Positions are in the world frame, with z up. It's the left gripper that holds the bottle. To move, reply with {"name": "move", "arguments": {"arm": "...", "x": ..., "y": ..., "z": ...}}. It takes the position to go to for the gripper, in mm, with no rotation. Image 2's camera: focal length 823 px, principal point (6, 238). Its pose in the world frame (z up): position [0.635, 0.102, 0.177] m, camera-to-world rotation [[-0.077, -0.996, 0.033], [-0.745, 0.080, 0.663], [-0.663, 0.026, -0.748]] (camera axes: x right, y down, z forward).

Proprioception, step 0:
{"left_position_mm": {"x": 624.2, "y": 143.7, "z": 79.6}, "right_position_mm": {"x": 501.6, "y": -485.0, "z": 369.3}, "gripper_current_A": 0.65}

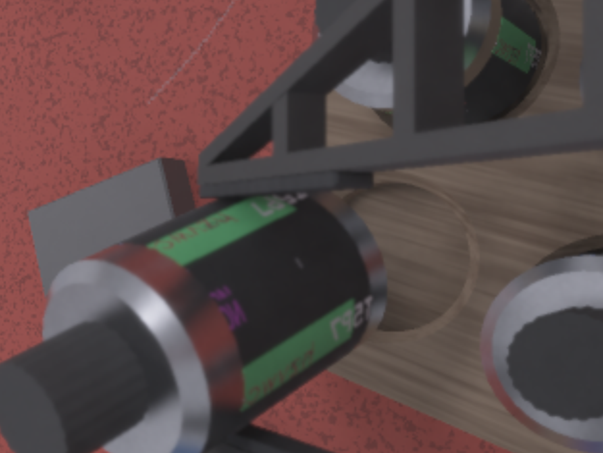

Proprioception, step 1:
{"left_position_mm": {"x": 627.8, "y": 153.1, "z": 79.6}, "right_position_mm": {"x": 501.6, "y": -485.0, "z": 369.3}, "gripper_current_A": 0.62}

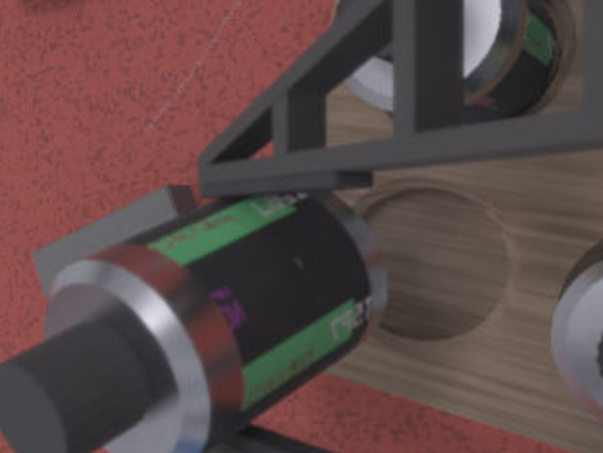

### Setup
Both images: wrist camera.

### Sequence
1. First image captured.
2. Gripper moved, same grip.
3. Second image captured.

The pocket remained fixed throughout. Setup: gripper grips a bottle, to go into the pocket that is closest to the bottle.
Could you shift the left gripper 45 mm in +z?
{"name": "move", "arguments": {"arm": "left", "x": 627.8, "y": 153.1, "z": 124.6}}

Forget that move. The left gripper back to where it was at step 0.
{"name": "move", "arguments": {"arm": "left", "x": 624.2, "y": 143.7, "z": 79.6}}
